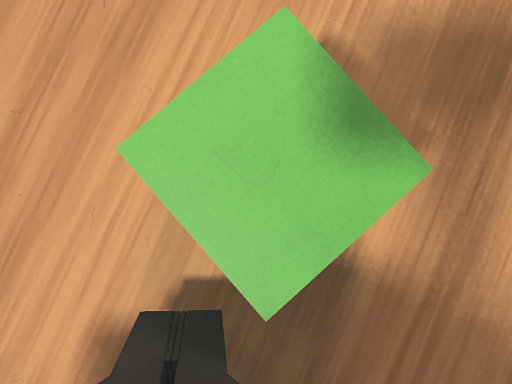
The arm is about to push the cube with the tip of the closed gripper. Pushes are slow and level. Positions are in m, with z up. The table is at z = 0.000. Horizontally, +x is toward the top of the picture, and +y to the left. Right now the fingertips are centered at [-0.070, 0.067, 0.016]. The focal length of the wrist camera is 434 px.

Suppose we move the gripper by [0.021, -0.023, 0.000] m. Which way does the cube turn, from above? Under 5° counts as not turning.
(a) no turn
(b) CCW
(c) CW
b

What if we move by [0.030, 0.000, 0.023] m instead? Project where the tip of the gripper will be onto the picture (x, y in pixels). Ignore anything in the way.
[171, 232]

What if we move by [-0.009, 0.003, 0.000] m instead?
[170, 380]

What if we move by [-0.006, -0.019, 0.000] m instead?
[254, 365]

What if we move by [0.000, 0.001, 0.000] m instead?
[178, 344]
